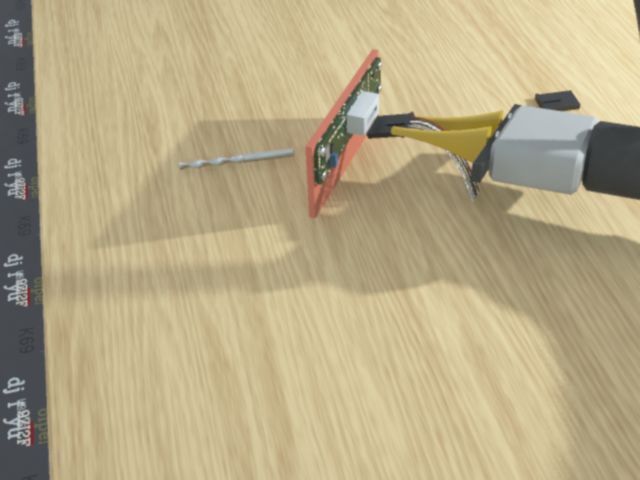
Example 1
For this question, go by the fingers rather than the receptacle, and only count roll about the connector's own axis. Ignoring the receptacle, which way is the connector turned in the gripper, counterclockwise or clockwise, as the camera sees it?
It's turned counterclockwise in the gripper.
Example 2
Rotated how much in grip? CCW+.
+18.8°
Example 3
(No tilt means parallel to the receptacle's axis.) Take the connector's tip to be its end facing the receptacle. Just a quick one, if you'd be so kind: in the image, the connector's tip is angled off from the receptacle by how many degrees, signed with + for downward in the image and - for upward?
+13.3°
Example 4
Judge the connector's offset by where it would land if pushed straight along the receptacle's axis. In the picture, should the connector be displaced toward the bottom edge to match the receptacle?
No
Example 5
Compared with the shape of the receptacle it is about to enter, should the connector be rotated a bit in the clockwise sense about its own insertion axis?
Yes
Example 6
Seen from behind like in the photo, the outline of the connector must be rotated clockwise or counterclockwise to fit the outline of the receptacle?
clockwise
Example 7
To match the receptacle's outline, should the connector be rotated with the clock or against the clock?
with
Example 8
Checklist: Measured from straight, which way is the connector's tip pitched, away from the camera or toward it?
The tip is pitched 16.5° away from the camera.
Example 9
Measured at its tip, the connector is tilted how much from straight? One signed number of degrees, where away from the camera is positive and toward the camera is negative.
+16.5°
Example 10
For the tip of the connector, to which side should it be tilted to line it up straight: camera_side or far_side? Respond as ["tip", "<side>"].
["tip", "camera_side"]
